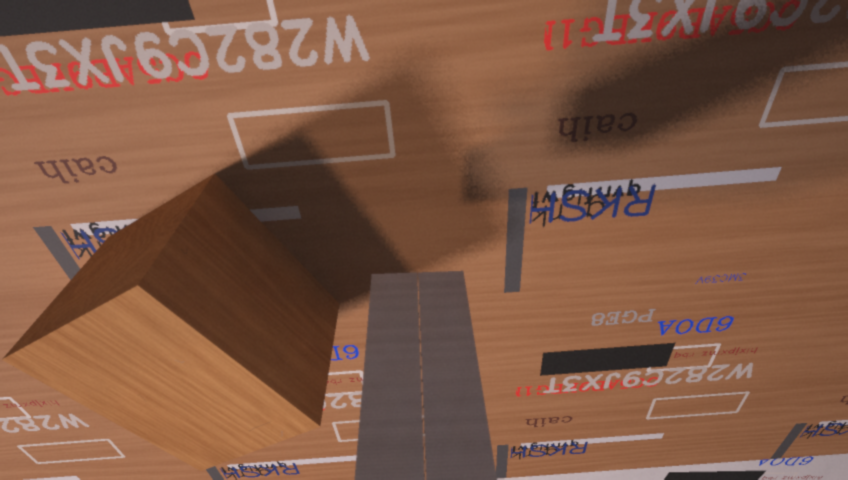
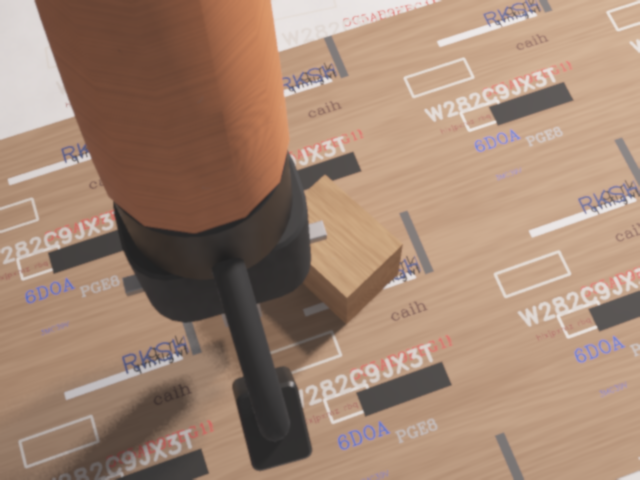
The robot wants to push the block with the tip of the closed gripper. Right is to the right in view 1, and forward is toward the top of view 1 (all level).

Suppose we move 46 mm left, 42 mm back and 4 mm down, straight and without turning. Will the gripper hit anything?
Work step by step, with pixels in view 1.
Path of the gripper's tip: (418, 295) to (270, 391)
Height above the table: 41 mm to 37 mm
After 34 mm, a finger hits the block at (291, 405).
Answer: Yes.

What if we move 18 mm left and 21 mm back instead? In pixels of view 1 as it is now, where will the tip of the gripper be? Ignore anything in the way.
(352, 352)

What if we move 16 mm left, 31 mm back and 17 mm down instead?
(367, 329)

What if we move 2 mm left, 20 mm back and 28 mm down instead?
(409, 279)

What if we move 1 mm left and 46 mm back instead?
(417, 405)

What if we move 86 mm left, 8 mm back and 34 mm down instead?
(139, 245)

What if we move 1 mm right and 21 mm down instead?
(418, 243)
